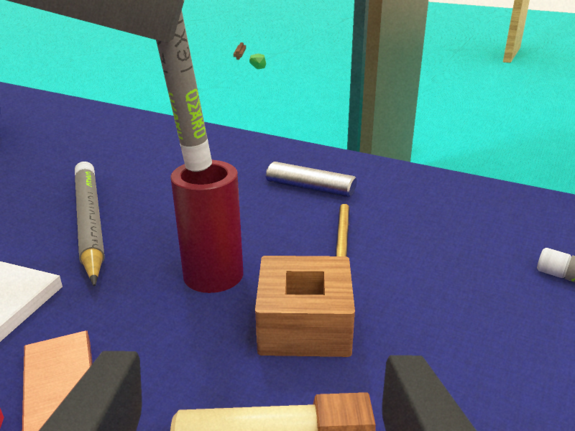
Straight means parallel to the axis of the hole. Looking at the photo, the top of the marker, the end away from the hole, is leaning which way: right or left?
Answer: left
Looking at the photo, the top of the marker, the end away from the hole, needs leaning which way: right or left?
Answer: right
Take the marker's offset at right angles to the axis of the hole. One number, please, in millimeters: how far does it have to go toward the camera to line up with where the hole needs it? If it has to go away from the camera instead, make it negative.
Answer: +3.0 mm
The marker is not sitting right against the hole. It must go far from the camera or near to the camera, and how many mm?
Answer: Near to the camera, by 3.0 mm.
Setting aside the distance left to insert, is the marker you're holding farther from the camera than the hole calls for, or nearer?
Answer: Farther
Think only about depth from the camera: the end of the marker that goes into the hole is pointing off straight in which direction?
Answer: Away from the camera
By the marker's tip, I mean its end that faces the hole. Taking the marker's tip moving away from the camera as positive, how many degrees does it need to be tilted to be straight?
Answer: -4°
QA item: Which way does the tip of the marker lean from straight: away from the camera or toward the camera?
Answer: The tip leans 4° away from the camera.
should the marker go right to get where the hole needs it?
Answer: yes
